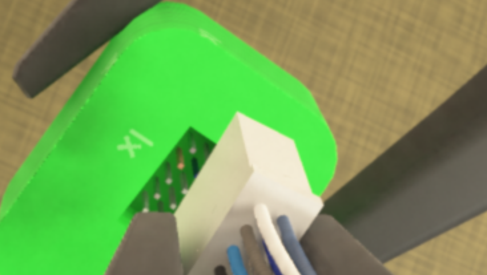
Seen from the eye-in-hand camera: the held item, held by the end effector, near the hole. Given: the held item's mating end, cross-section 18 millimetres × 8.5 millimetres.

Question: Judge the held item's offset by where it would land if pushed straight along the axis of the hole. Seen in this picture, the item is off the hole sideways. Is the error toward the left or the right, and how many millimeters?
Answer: Toward the right, 7.5 mm

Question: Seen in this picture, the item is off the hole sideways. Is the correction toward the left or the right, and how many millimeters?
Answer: Toward the left, 7.5 mm

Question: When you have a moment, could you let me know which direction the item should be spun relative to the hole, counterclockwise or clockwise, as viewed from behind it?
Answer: Clockwise

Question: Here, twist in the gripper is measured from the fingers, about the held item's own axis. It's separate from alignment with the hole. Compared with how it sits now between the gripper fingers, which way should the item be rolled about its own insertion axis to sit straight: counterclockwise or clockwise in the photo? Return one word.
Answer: counterclockwise

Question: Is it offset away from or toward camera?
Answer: Toward

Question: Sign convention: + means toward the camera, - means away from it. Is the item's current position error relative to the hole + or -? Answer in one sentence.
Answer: The error is +.

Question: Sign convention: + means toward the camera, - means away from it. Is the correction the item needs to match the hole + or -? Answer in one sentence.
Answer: The correction is -.
